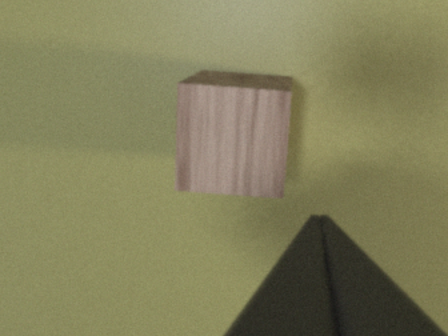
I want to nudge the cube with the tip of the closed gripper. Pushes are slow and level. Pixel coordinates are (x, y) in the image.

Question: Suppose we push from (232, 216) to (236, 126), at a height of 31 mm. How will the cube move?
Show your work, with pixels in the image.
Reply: In the image, it goes mostly up.
The center of mass is at (239, 128). Projected to the push's height, it's at (236, 132).
The push's line passes through the center of mass.
Pushing up, through the center of mass, slides it with almost no turn.
Answer: It slides along with almost no turn.
